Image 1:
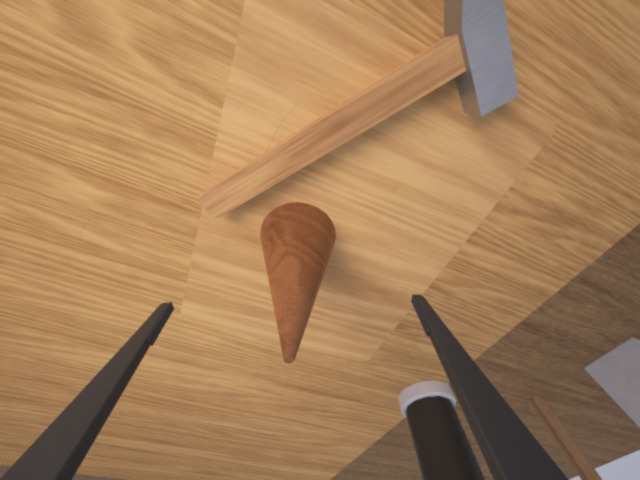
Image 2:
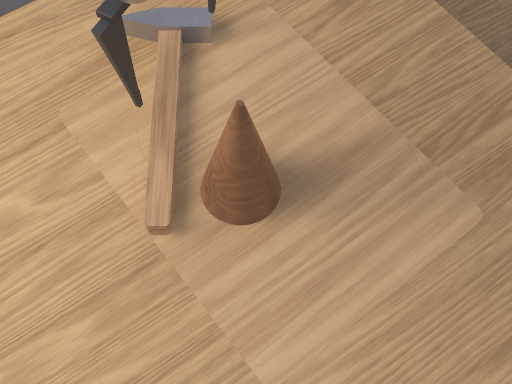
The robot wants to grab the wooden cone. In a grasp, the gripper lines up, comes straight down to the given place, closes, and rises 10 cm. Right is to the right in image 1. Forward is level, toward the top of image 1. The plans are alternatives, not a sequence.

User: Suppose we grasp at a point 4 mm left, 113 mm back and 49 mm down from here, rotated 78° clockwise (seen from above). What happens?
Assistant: A finger hits the wooden cone on the way in.

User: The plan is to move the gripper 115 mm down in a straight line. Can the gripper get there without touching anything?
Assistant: Yes

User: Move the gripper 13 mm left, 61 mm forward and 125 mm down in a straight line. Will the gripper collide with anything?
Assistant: No

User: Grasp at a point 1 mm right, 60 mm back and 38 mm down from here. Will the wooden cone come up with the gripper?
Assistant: Yes

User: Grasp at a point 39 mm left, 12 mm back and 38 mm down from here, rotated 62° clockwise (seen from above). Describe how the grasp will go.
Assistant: A finger hits the wooden cone on the way in.

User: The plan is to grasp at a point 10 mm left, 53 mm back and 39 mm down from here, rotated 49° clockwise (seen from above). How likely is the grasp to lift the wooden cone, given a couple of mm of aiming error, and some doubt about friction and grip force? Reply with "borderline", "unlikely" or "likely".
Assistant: borderline
